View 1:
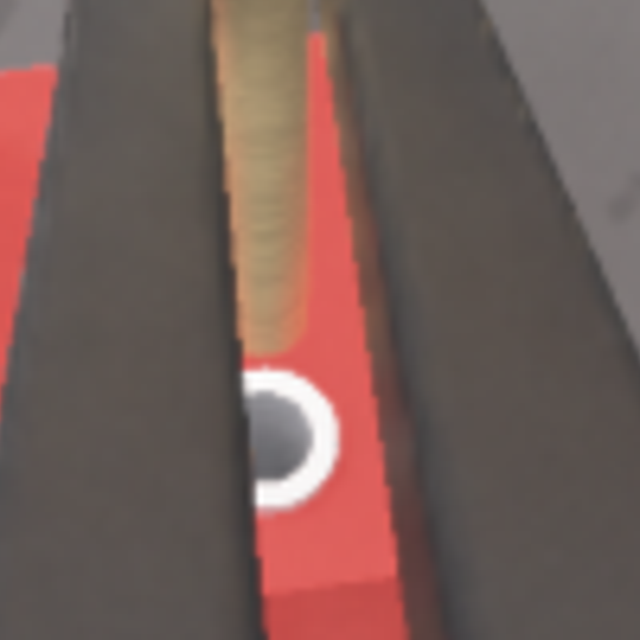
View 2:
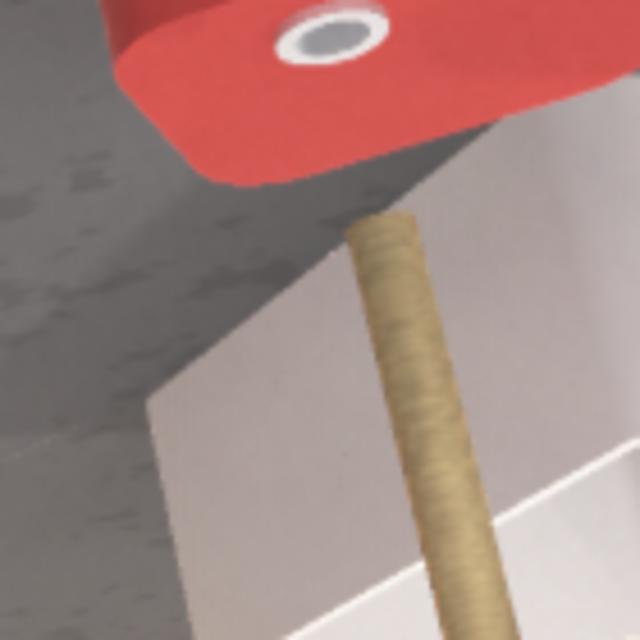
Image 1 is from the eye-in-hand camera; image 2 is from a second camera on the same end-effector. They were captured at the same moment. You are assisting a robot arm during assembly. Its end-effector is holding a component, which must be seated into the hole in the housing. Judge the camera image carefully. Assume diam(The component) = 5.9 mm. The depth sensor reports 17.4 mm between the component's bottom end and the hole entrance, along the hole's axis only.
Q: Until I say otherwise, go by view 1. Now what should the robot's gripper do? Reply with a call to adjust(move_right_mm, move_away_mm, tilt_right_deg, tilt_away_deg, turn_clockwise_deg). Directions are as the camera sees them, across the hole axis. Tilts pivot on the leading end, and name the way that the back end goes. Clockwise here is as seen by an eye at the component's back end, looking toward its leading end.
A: adjust(0.1, 0.2, 0, 0, 0)
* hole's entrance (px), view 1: (264, 436)
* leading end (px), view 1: (261, 313)
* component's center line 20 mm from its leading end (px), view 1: (260, 148)
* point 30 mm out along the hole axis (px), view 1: (263, 208)
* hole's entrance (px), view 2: (333, 38)
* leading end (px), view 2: (380, 226)
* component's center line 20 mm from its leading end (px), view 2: (437, 456)
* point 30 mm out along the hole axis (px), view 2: (414, 370)
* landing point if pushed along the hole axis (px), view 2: (334, 37)
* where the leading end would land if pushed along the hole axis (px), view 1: (263, 440)
